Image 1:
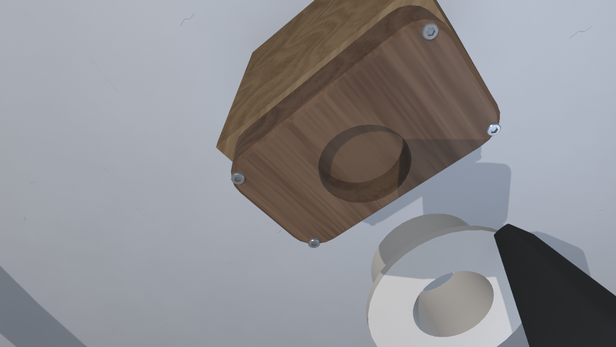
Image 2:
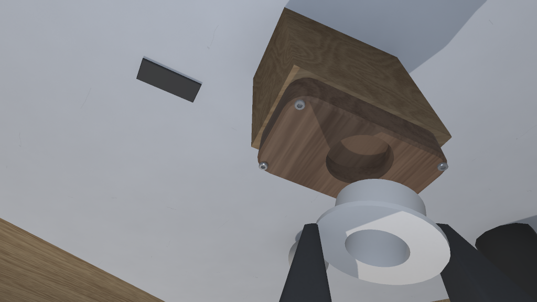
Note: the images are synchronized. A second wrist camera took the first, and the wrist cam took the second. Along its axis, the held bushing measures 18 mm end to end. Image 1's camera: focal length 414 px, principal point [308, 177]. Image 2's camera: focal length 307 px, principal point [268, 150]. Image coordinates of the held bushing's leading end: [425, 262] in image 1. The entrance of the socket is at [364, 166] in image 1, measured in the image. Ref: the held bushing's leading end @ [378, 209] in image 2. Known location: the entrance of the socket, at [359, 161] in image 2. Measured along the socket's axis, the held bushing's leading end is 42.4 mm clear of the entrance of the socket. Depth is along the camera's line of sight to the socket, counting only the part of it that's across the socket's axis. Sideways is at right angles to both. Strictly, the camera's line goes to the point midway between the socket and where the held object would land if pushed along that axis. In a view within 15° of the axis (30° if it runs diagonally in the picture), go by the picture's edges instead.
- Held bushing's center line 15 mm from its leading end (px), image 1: [448, 297]
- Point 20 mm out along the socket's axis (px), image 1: [374, 200]
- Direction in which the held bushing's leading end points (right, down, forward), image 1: [-0.13, -0.42, 0.90]
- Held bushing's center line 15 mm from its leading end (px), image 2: [376, 242]
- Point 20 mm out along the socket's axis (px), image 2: [364, 189]
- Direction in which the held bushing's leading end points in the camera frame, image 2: [0.30, -0.62, 0.72]
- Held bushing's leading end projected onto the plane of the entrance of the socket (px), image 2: [364, 141]
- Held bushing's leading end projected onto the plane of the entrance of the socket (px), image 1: [394, 178]
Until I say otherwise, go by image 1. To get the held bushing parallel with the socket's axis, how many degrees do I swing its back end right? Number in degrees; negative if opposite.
-8.3
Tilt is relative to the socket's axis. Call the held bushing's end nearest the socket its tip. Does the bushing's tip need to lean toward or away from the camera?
It needs to lean toward the camera.
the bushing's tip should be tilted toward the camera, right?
yes
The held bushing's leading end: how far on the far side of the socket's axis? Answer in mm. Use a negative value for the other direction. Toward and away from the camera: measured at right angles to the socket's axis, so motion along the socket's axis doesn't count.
+9.6
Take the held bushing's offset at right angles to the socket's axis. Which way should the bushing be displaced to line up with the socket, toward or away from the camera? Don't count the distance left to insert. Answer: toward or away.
toward
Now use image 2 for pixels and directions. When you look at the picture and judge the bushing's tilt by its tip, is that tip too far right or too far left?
The tip is too far right.
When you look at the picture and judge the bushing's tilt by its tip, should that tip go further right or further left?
The tip should go further left.
